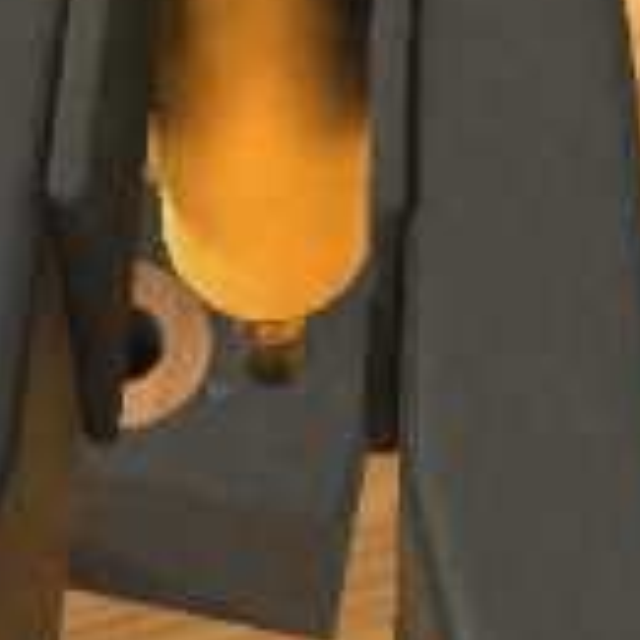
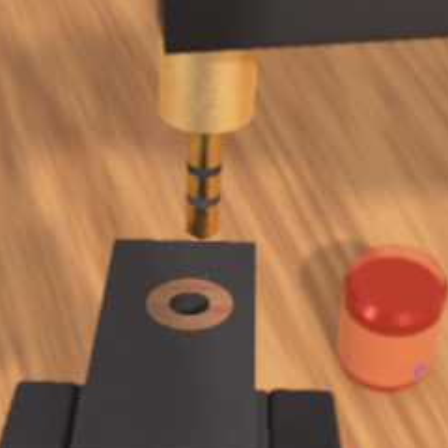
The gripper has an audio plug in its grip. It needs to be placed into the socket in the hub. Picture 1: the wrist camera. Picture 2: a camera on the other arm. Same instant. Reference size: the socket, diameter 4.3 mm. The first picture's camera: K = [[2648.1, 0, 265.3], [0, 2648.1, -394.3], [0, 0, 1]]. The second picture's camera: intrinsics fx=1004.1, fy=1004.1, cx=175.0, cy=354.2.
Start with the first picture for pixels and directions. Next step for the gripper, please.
Shift the audio plug 0.007 m left and 0.003 m away from the camera. Then slide it straight in.
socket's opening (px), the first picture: [122, 342]
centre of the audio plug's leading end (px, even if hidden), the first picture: [273, 357]
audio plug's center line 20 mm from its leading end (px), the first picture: [265, 158]
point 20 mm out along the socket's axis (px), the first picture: [108, 140]
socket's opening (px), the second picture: [189, 303]
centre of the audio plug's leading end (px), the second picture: [201, 233]
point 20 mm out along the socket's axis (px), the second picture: [189, 122]
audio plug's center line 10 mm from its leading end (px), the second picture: [204, 148]
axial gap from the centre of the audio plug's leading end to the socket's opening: 0.004 m
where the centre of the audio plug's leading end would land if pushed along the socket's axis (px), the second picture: [201, 261]
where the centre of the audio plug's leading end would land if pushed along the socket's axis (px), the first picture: [272, 390]
